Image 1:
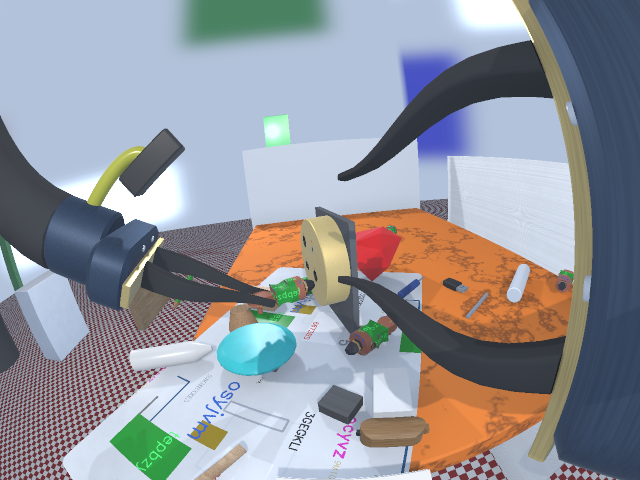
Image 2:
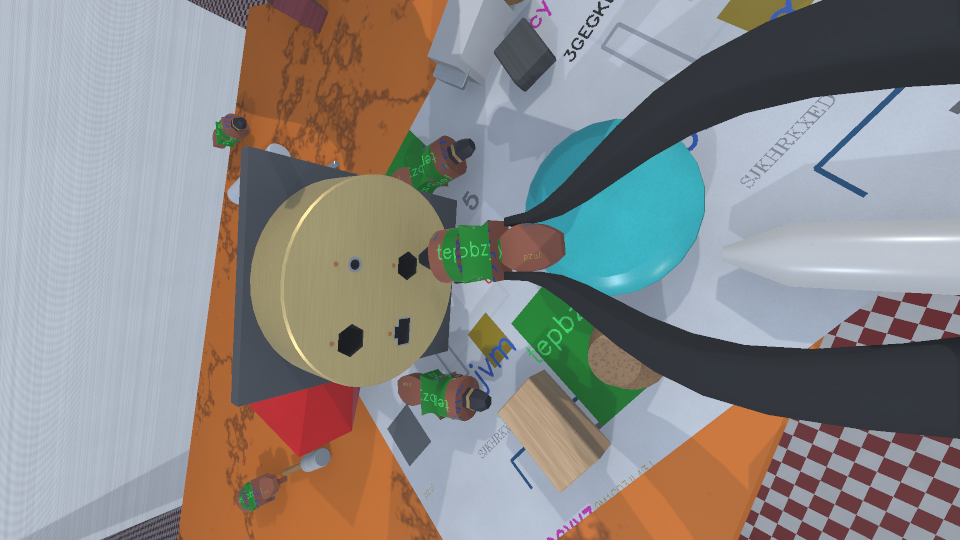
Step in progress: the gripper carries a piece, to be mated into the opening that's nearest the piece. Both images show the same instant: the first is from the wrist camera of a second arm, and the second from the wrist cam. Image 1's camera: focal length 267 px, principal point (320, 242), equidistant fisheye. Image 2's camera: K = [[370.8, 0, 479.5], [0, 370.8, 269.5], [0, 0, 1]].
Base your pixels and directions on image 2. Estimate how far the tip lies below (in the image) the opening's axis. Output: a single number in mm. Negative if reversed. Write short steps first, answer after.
Tip at (423, 258), opening at (407, 265)
Gap along the axis ≈ 3.7 mm
Pushed straight in, it lands at (417, 258)
Its miss has a component of 8.2 px up in the image
Scale that way ≈ 2.14 px/mm
Offset = 8.2 / 2.14 = 3.8 mm
Answer: -3.8
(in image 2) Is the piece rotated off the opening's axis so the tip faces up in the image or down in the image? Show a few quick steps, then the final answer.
Tip at (423, 258)
50 mm back along its center line: (517, 248)
If it were straight, that would be at (516, 265)
The difference has a component of 17.1 px up in the image
At about 2.56 px/mm, that's 17.1 / 2.56 = 6.7 mm
Its rear end leans asin(6.7 / 50) = 8° that way, so its tip points down in the image
Answer: down
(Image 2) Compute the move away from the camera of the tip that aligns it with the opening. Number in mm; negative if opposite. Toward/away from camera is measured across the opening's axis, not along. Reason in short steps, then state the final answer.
Image 2: tip at (423, 258), opening at (407, 265)
Image 1: tip at (313, 283), opening at (315, 276)
Let g be the gap along the axis, d the offset away from image 2's camera, and s the offset downward in image 2
s ≈ -3.8 mm
In image 2 it looks 6.7 mm out along the axis: 0.7 g + 0.72 d + 0.01 s = 6.7
In image 1 it looks 3.4 mm out along the axis: 0.97 g + 0.1 d + 0.2 s = 3.4
Solving: g = 3.7 mm, d = 5.8 mm
Answer: -5.8
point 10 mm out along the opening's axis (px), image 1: (305, 278)
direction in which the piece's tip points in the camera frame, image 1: [0.89, -0.22, 0.39]
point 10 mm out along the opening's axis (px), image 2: (423, 267)
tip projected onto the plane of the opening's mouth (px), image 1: (317, 282)
